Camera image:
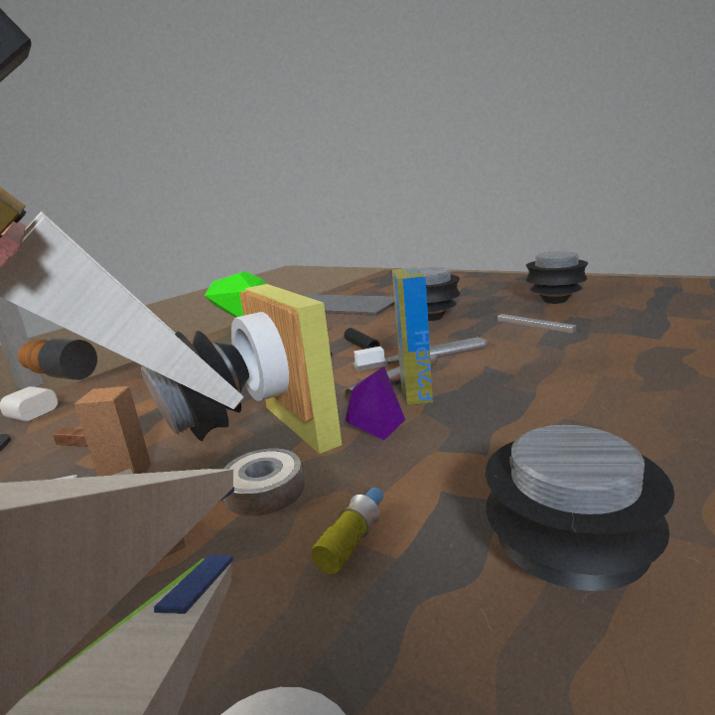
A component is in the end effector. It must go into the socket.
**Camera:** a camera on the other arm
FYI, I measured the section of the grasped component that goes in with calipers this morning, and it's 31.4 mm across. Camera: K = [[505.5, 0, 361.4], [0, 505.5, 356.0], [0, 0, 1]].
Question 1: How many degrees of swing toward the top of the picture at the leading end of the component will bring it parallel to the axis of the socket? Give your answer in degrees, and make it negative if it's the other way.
-11

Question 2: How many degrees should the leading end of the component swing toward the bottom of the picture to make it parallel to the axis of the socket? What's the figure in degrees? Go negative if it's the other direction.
11

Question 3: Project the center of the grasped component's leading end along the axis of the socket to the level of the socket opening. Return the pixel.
(244, 360)

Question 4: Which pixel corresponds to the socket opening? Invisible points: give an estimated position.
(246, 360)

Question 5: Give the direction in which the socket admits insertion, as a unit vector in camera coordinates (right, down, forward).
[0.85, -0.26, 0.47]

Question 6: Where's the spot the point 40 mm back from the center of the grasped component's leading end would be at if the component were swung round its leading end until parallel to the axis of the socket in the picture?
(166, 381)

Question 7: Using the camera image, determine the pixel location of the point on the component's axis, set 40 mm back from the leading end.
(171, 395)

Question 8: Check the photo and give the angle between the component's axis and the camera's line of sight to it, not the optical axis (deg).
76°

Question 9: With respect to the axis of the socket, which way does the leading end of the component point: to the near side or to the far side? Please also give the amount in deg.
0°

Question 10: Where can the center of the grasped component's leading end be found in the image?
(239, 361)

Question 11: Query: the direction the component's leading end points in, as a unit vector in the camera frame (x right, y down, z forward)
[0.78, -0.43, 0.45]

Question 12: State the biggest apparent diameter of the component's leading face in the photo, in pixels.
38 px

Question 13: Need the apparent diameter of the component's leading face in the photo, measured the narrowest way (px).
10 px

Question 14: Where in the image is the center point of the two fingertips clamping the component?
(221, 384)
